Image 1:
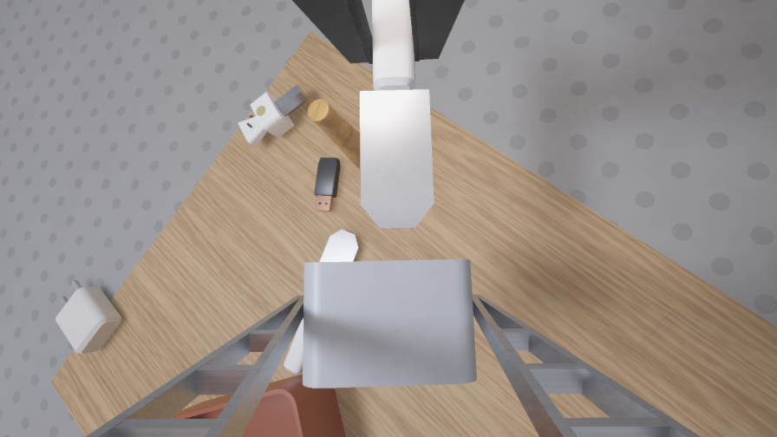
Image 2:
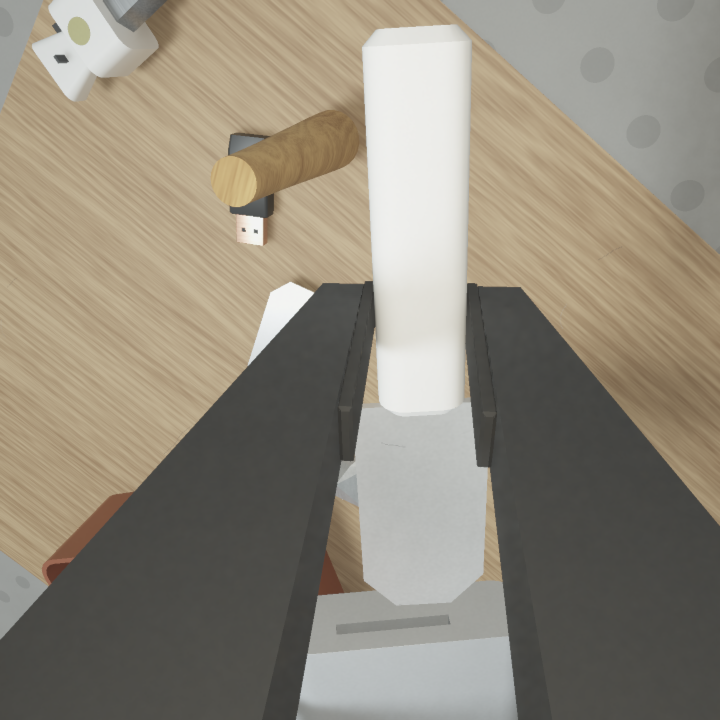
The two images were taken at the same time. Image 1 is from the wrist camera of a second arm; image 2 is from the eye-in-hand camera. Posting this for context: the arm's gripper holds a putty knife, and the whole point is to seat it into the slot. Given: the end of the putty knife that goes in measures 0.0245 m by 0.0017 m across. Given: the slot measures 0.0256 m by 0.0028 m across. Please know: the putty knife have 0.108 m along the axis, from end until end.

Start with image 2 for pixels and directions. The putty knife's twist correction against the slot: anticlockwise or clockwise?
The twist correction is anticlockwise.

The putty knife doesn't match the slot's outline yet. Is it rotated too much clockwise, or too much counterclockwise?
It's rotated too much clockwise.
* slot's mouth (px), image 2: (392, 624)

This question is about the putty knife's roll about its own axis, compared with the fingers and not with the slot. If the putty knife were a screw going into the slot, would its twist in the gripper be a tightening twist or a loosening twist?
It would be a loosening twist of 7 degrees.

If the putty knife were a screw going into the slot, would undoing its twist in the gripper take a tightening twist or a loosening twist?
It would take a tightening twist of 7 degrees.
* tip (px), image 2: (423, 602)
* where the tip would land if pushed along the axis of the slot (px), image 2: (423, 638)
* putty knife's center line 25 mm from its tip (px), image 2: (422, 509)
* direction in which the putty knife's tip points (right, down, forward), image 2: [0.05, 0.89, 0.44]

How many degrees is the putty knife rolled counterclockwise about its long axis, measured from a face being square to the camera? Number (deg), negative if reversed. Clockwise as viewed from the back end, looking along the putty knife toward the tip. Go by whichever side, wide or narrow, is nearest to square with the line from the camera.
6
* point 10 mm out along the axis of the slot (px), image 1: (378, 232)
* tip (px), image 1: (398, 228)
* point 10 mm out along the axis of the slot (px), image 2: (391, 591)

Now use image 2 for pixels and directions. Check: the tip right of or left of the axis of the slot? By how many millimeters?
6.8 mm right

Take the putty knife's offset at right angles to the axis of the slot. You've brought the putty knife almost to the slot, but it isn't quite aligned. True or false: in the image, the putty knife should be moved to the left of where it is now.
True
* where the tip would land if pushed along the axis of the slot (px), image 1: (398, 260)

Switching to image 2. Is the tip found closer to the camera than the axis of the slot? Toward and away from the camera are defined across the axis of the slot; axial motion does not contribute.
yes
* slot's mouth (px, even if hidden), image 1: (379, 261)
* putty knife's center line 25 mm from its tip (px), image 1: (396, 156)

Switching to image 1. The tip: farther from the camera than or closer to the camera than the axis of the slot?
closer

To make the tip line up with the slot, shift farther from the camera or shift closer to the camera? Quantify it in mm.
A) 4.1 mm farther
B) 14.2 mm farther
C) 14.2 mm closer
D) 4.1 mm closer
A
